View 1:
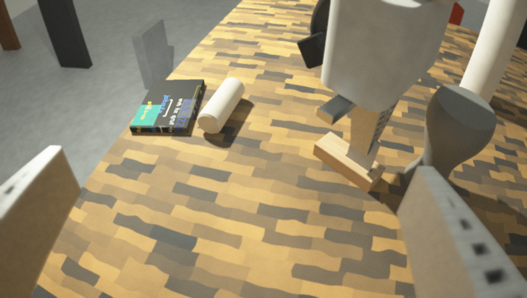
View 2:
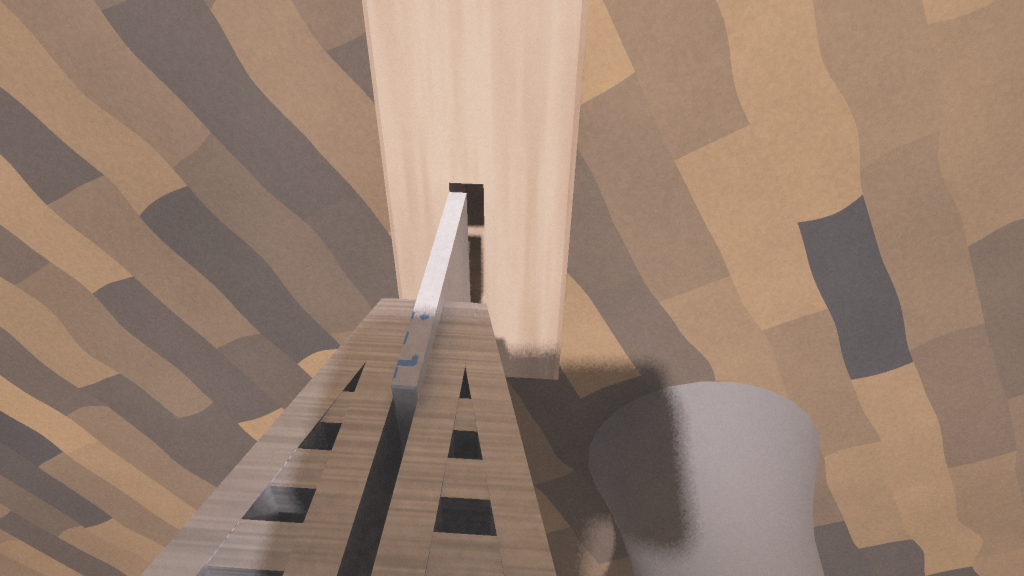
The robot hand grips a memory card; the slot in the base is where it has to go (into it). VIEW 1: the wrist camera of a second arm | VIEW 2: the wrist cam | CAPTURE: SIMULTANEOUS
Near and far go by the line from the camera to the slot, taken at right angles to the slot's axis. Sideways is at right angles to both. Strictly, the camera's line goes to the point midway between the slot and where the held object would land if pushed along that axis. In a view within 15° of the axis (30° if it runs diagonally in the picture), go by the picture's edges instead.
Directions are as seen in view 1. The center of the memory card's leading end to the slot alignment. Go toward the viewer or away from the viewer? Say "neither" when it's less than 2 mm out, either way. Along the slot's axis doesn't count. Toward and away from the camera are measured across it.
neither

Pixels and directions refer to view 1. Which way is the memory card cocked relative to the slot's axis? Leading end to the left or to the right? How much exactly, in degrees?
0°

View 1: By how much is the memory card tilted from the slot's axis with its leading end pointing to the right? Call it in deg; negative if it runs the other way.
0

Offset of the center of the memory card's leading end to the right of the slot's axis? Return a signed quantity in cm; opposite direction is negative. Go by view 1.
0.0

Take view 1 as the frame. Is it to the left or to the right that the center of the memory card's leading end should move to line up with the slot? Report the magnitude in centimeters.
0.0 cm

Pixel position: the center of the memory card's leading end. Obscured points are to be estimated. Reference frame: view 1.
(358, 163)

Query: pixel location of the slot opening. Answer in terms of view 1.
(358, 162)

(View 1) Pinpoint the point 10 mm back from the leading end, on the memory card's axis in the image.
(361, 154)

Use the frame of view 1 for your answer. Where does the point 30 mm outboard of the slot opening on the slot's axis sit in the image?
(367, 136)

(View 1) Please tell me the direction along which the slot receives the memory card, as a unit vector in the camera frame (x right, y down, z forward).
[0.00, 0.69, 0.73]

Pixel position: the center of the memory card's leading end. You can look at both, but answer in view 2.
(461, 271)

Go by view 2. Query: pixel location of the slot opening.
(469, 271)

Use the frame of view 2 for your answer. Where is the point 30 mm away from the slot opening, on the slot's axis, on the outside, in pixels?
(430, 458)

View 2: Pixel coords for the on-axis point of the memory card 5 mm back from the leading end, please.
(456, 295)

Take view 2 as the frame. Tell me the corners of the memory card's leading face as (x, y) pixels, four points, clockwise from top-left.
(449, 191), (466, 192), (472, 339), (457, 338)

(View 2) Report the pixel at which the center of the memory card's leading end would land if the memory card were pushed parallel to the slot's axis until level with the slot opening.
(461, 271)

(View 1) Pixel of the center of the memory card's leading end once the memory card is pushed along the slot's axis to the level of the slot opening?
(358, 163)
